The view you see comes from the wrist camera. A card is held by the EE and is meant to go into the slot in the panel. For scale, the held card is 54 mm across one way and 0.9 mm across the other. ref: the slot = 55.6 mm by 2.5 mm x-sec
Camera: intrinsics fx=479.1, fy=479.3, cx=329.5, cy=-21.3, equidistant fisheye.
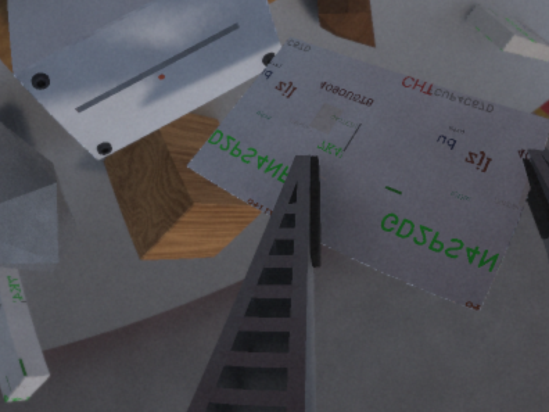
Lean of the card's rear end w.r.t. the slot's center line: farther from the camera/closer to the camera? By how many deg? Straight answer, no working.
6° closer

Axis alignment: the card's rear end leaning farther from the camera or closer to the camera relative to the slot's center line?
closer

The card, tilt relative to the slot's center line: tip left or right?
left

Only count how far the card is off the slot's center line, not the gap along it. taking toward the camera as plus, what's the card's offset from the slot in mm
-15.7 mm

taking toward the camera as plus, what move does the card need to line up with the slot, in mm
+15.7 mm
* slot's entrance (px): [156, 68]
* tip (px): [241, 98]
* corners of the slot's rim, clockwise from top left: [74, 108], [237, 22], [239, 27], [78, 113]
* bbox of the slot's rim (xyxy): [74, 22, 239, 113]
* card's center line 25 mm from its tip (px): [309, 128]
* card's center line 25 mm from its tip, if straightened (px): [281, 160]
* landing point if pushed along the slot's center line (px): [225, 71]
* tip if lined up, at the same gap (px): [169, 98]
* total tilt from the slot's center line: 27°
